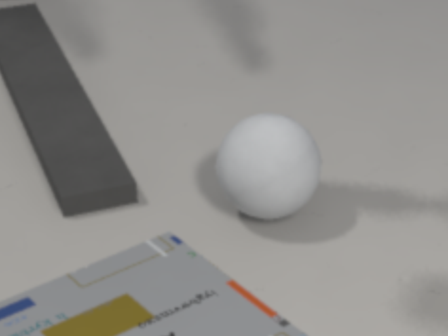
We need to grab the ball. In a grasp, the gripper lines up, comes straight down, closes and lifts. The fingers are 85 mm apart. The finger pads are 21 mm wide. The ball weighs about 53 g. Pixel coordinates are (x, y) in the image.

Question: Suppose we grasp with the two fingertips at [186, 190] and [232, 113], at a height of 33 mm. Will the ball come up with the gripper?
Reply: No.
